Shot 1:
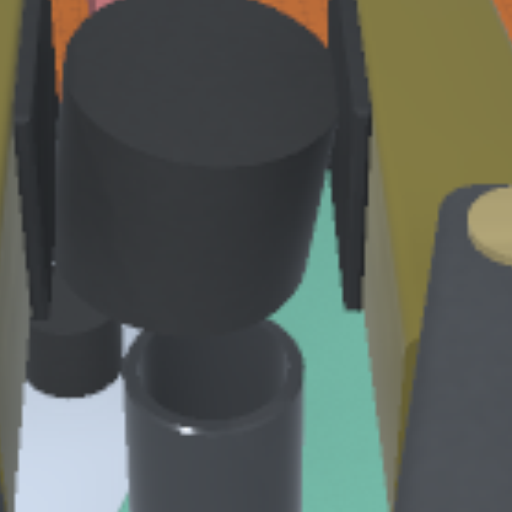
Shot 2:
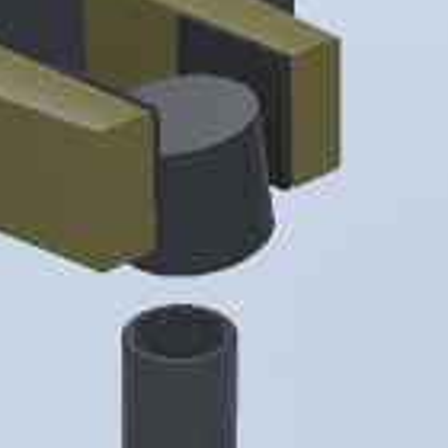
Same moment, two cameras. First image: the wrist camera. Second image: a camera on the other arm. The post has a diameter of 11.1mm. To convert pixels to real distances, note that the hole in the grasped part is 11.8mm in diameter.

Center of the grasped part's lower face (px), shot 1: (178, 244)
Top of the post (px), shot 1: (213, 365)
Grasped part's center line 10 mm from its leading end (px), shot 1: (198, 112)
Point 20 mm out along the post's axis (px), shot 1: (209, 99)
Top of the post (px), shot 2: (179, 332)
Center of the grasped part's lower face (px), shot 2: (196, 235)
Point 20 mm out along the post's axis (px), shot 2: (179, 139)
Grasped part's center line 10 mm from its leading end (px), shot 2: (181, 140)
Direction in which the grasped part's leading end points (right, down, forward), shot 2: [0.12, 0.95, 0.30]
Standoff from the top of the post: 10 mm
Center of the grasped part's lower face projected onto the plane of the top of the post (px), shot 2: (196, 326)
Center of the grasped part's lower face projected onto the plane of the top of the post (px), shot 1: (181, 364)

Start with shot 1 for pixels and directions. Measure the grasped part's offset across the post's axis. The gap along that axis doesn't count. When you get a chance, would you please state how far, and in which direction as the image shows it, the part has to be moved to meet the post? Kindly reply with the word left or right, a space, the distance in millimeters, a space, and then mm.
right 2 mm

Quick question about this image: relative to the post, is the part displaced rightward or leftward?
It's displaced leftward.

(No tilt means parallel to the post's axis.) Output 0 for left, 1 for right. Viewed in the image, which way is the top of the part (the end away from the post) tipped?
1

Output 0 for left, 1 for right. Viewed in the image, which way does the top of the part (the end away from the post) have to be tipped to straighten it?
0

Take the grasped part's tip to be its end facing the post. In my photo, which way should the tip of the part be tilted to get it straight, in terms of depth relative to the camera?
Toward the camera

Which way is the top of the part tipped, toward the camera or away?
toward

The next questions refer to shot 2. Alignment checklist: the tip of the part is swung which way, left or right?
right
